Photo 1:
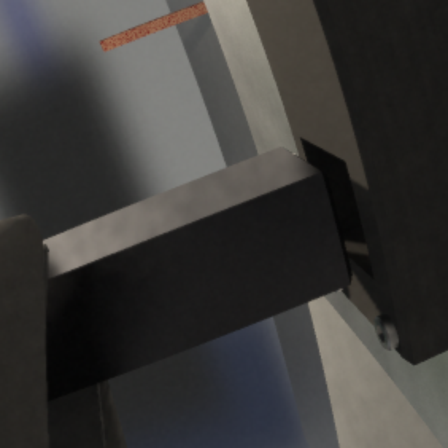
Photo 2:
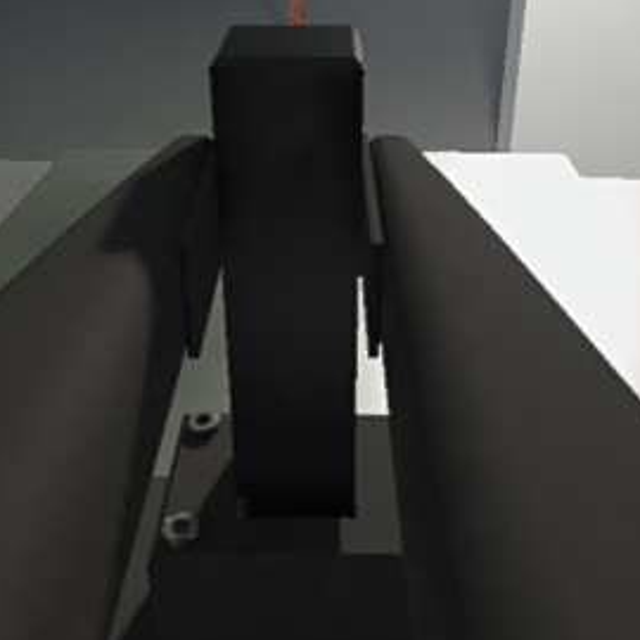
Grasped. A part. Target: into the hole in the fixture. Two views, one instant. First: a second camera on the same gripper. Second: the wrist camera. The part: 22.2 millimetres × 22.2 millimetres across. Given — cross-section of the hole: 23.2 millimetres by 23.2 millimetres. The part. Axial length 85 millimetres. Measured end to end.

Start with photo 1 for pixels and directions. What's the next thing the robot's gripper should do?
It's lined up and straight, so push it straight in.
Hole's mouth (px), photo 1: (336, 204)
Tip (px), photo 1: (320, 210)
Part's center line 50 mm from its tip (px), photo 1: (77, 305)
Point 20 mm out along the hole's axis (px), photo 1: (241, 242)
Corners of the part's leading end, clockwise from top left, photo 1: (289, 151), (326, 174), (352, 274), (315, 239)
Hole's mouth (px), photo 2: (297, 470)
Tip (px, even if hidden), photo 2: (297, 457)
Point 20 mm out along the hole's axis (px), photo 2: (295, 392)
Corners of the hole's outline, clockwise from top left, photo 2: (245, 429), (352, 429), (356, 518), (233, 518)
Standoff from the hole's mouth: 3.3 mm
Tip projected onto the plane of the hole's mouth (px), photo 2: (297, 469)
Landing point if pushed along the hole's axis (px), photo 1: (335, 204)
